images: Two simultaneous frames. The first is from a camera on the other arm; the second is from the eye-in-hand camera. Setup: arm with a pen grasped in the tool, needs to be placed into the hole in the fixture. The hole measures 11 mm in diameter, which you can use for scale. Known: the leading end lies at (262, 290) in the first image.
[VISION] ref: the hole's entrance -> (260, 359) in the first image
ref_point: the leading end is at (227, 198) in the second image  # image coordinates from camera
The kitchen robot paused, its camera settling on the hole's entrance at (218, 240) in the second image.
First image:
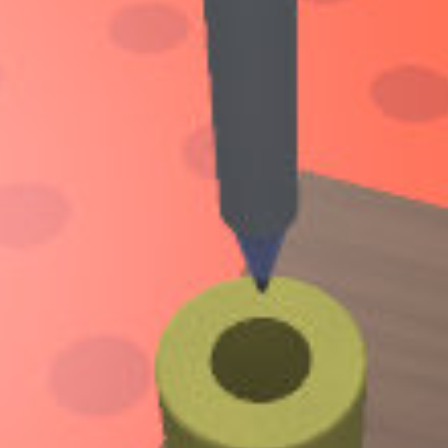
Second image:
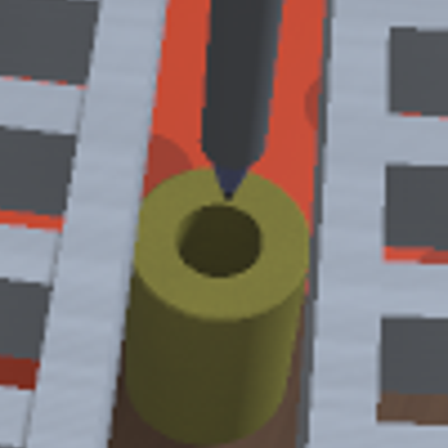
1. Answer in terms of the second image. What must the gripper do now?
It's lined up and straight, so push it straight in.
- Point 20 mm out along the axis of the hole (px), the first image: (255, 247)
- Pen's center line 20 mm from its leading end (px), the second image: (236, 113)
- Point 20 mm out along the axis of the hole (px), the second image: (226, 162)
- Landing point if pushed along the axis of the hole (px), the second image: (223, 243)
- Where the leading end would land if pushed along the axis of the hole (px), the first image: (265, 354)
